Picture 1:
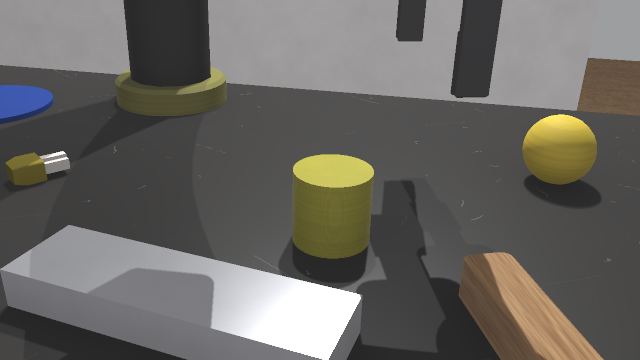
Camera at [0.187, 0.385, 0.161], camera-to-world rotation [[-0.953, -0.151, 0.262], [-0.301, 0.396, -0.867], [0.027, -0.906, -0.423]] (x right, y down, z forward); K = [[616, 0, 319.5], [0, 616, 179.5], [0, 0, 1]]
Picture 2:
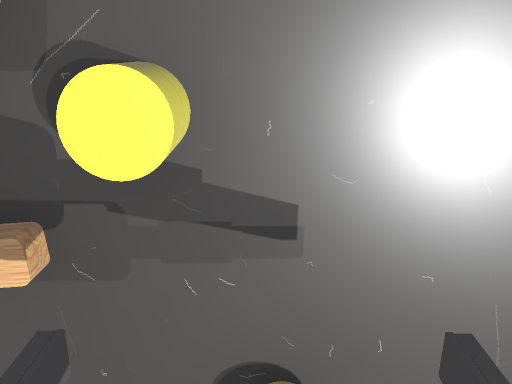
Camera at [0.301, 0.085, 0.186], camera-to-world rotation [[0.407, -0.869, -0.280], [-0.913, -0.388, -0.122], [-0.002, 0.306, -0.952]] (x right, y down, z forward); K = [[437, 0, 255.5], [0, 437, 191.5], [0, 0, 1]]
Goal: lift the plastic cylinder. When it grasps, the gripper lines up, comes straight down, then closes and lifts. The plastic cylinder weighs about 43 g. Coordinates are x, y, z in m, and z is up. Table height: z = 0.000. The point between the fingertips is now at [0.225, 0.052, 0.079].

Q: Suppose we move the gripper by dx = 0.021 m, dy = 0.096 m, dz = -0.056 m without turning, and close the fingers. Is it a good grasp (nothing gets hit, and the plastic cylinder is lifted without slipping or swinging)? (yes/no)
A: yes
